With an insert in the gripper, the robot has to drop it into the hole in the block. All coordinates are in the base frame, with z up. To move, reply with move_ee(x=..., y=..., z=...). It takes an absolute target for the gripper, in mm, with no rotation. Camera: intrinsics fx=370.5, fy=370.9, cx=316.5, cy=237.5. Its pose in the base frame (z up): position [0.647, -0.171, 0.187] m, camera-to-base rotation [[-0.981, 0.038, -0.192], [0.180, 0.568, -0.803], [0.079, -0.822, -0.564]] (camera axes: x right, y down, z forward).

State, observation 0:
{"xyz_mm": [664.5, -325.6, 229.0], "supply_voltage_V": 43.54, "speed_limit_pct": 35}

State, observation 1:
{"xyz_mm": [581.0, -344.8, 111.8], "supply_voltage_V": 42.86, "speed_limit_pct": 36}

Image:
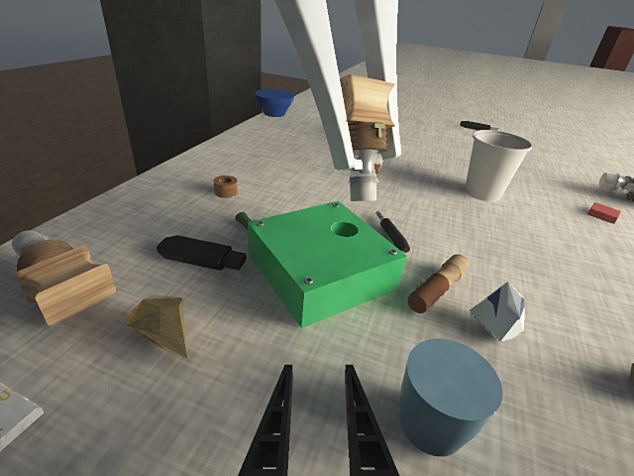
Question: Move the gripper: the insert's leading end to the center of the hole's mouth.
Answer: move_ee(x=585.8, y=-354.6, z=88.0)
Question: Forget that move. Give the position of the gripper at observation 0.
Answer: [664.5, -325.6, 229.0]
